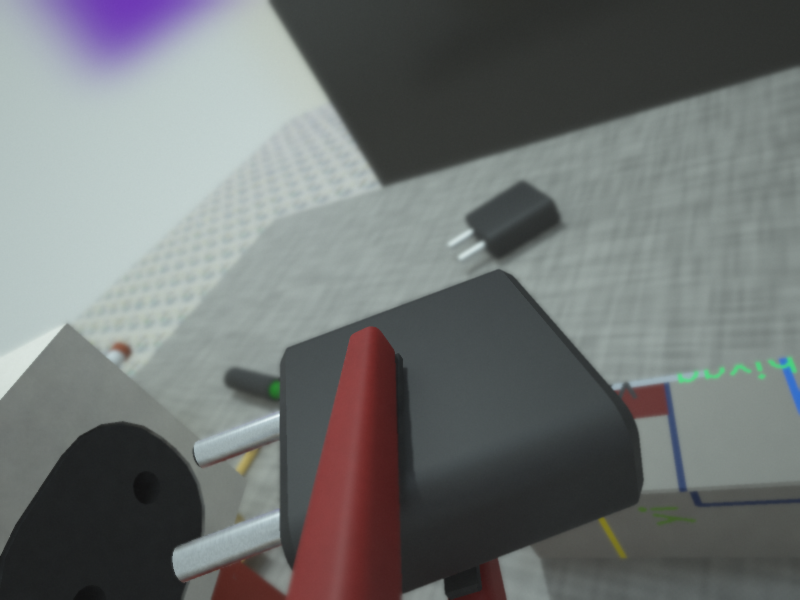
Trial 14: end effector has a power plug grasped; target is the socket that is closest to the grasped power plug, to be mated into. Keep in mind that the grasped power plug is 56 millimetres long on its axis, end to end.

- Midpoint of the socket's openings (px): (120, 541)
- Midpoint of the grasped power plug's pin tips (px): (189, 504)
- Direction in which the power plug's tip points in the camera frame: [-0.94, 0.35, -0.02]
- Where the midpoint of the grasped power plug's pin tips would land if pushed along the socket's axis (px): (104, 532)
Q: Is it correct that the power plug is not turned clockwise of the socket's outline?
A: No
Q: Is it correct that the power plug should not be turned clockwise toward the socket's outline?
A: Yes
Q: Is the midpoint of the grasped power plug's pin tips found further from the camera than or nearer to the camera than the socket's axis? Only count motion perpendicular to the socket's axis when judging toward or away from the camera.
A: Nearer
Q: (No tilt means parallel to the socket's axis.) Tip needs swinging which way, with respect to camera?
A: Away from the camera.
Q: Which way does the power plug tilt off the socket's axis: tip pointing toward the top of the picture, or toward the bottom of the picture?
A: Down
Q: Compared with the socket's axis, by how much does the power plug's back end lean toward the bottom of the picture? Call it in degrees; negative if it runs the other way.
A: -3
